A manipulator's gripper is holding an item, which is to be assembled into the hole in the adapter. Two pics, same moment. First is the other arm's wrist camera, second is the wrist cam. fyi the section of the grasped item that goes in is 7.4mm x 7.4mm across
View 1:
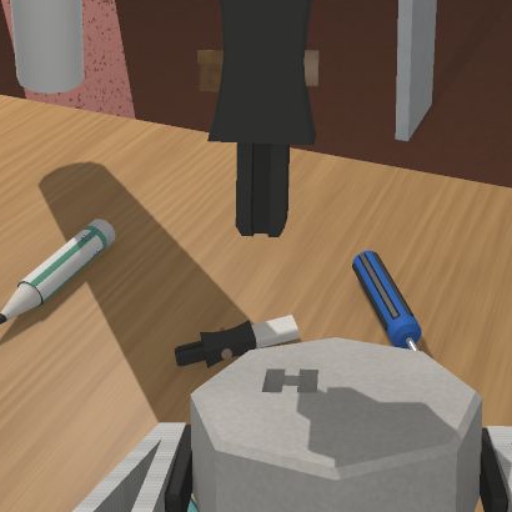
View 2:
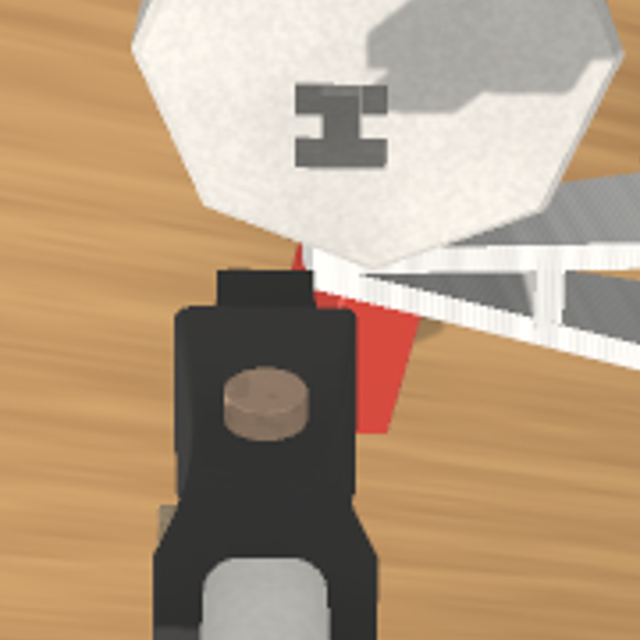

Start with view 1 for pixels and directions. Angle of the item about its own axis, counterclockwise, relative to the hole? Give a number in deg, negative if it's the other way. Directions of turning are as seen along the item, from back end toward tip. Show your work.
Across its tip, its midline runs from [244, 231] to [280, 232]
Matched to the hole, that would run from [244, 231] to [280, 232]
So it's rolled about 0°
=> 0

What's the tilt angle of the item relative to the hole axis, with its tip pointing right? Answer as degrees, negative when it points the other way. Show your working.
Tip at [262, 231]
30 mm back along its center line: [266, 38]
If it were straight, that would be at [261, 38]
The difference has a component of 5.6 px right
At about 6.62 px/mm, that's 5.6 / 6.62 = 0.8 mm
Its back end leans asin(0.8 / 30) = 2° that way, so its tip points left
=> -2

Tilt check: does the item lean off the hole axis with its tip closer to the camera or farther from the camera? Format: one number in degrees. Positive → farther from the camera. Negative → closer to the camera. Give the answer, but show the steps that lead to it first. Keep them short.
If it were straight, the item would be seen about 77° from end-on
It's seen about 75° from end-on
Its back end leans 77 - 75 = 2° closer to the camera, so its tip points farther from the camera
=> 2

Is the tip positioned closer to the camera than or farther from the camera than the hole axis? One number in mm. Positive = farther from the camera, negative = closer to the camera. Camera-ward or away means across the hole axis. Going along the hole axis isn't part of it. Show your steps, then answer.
View 1: tip at [262, 231], hole at [291, 380]
View 2: tip at [265, 302], hole at [341, 126]
Let g be the gap along the axis, d the offset away from view 1's camera, and s the offset to the right in view 1
s ≈ -4.3 mm
In view 1 it looks 22.0 mm out along the axis: 0.91 g + 0.41 d + 0.01 s = 22.0
In view 2 it looks -6.1 mm across the axis (right is positive): -1.0 d - 0.06 s = -6.1
Solving: g = 21.4 mm, d = 6.4 mm
=> 6.4

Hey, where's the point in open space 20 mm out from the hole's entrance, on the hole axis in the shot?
[290, 250]

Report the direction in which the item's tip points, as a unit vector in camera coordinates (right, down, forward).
[-0.03, 0.99, 0.12]

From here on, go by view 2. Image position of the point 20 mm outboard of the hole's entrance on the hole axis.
[343, 240]

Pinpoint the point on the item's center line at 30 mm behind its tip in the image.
[265, 536]

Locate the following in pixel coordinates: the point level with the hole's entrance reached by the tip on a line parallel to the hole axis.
[272, 175]

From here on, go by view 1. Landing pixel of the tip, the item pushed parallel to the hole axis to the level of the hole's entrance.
[263, 363]
